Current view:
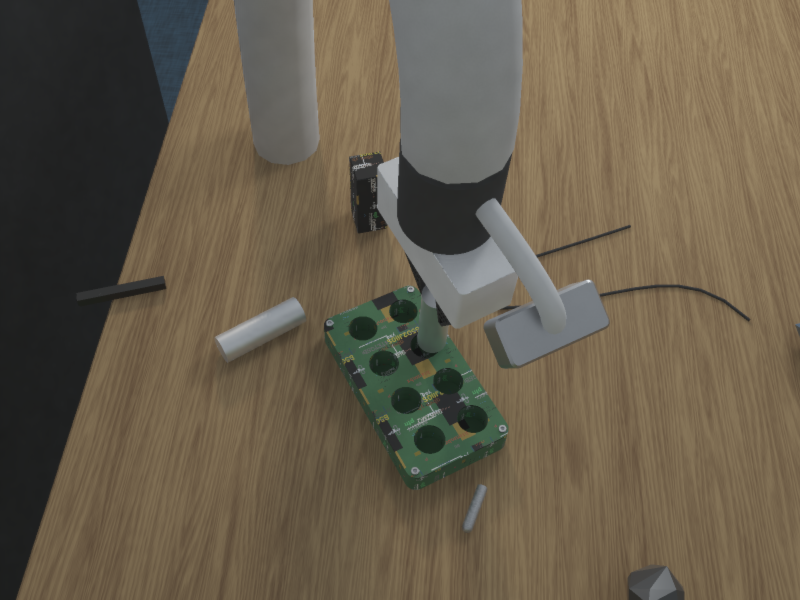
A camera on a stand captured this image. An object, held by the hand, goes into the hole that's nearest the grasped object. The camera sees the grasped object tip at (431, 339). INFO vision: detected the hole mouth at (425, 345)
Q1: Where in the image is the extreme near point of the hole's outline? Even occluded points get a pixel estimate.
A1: (424, 357)
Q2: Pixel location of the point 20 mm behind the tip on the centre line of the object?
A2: (433, 327)
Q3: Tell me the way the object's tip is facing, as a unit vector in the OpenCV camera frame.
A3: [-0.03, 0.50, 0.87]
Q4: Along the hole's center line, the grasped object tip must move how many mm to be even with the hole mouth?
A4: 1 mm
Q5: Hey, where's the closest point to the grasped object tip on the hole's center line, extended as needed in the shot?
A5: (425, 344)
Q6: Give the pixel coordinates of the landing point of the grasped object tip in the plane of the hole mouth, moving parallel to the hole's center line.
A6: (431, 340)
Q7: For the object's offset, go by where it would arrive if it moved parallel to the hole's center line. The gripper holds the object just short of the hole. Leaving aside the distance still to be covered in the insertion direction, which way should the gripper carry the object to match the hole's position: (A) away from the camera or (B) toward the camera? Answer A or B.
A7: B
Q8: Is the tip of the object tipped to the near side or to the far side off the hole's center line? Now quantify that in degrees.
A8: 6 degrees to the far side
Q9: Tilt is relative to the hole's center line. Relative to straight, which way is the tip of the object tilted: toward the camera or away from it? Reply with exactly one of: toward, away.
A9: away
